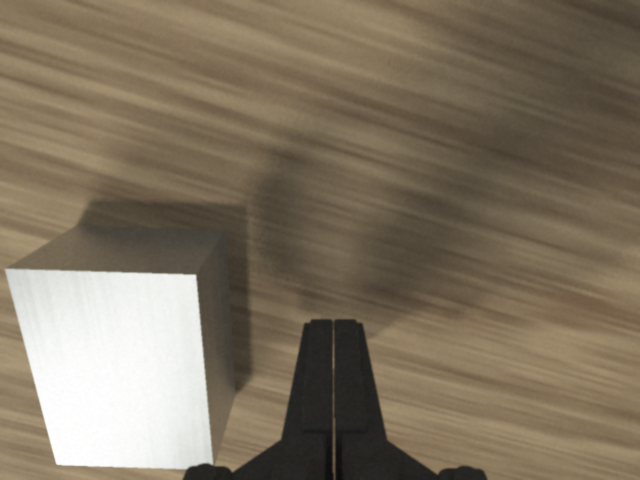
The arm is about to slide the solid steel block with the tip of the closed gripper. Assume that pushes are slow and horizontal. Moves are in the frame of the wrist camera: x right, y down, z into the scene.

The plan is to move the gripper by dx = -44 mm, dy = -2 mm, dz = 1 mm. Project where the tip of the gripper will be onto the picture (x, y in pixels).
[179, 349]

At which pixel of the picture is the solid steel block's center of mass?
[143, 344]

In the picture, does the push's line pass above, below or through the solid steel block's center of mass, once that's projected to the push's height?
Through it

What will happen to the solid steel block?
It slides along with almost no turn.

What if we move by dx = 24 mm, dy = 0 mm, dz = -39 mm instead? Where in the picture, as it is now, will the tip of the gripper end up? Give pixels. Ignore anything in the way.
[463, 408]

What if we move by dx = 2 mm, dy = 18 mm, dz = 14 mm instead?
[338, 402]

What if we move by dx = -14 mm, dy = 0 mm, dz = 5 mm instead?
[286, 351]
